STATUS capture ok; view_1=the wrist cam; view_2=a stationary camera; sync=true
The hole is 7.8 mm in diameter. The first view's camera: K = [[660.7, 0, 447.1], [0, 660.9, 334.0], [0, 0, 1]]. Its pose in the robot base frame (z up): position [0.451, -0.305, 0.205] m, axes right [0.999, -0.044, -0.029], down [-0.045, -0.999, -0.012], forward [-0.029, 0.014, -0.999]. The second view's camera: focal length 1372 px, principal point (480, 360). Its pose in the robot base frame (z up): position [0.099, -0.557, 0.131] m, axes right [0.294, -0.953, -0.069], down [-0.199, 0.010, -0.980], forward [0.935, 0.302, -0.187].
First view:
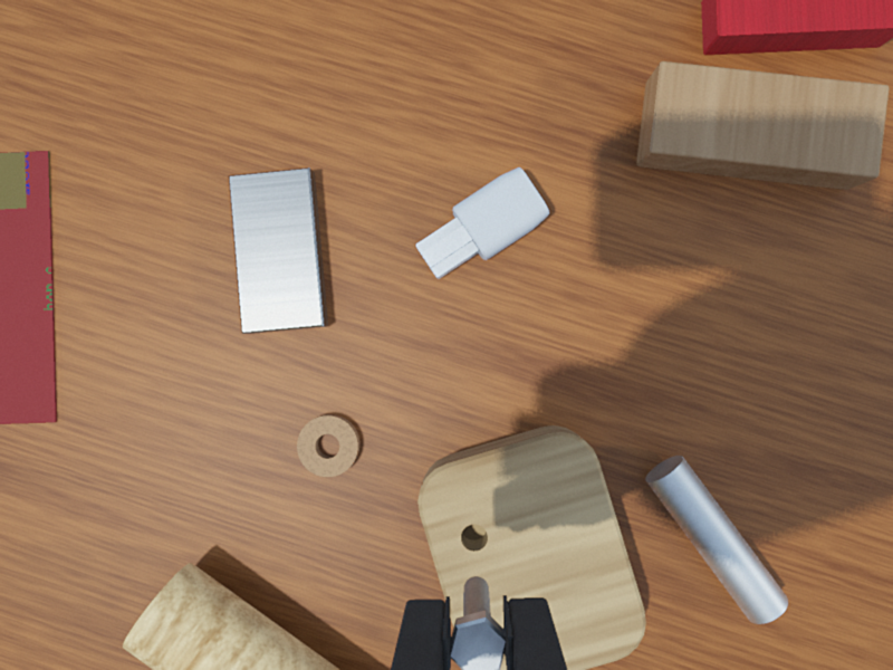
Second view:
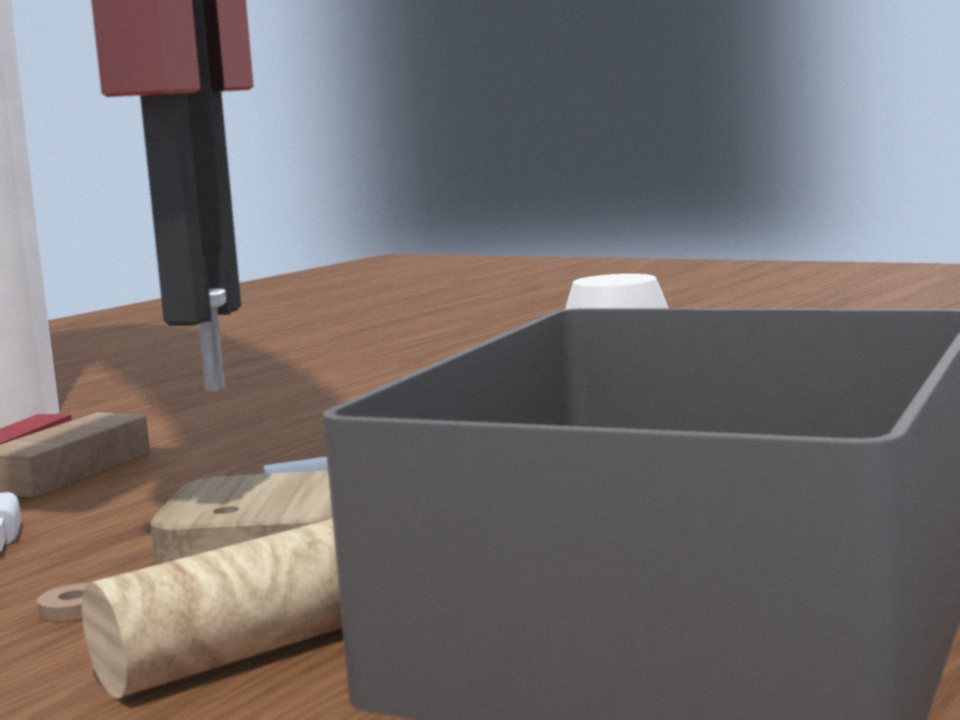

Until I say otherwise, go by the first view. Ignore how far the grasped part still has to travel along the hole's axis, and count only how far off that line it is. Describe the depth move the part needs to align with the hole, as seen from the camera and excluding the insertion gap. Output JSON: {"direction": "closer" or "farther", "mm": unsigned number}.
{"direction": "closer", "mm": 1}
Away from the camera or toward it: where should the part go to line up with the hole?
Toward it
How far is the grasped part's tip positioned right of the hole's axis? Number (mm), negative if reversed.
0
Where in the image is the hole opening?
(474, 537)
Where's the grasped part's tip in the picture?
(476, 588)
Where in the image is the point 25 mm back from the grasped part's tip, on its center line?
(477, 638)
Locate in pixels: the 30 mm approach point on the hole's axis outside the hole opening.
(475, 574)
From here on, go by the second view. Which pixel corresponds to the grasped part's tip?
(215, 389)
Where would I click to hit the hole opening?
(225, 510)
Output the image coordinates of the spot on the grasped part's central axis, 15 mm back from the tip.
(210, 339)
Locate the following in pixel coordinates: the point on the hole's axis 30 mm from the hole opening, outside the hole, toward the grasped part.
(215, 412)
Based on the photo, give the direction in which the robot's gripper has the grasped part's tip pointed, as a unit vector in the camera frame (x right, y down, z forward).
[0.06, 0.98, 0.19]
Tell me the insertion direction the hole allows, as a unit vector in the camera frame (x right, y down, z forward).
[0.07, 0.98, 0.19]
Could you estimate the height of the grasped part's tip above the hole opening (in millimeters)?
37 mm
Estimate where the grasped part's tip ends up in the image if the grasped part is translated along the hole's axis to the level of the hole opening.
(228, 510)
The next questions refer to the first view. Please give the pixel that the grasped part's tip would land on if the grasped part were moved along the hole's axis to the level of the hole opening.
(474, 540)
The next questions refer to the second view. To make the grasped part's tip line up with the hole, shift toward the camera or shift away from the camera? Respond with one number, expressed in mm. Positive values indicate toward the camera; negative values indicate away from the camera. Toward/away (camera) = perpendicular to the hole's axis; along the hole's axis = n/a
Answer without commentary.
0
